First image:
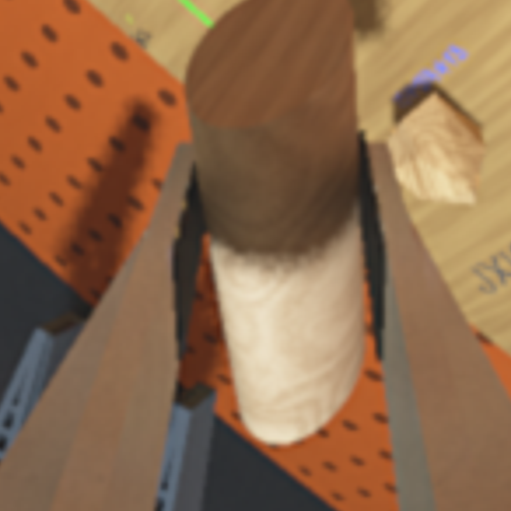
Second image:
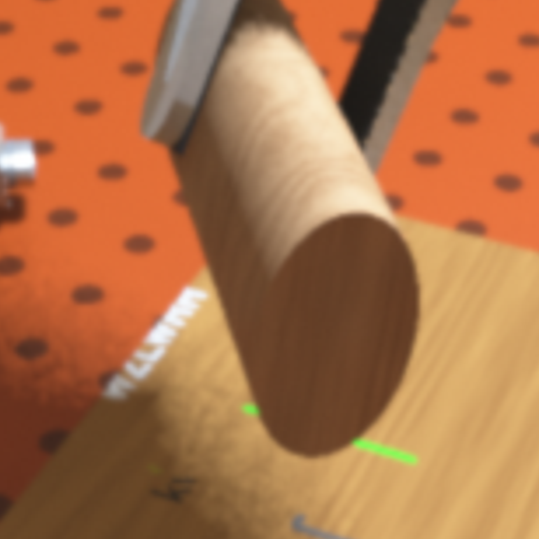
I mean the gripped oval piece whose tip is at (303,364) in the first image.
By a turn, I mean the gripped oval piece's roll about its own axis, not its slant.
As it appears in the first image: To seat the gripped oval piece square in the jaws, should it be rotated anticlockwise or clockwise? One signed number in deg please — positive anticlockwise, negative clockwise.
21
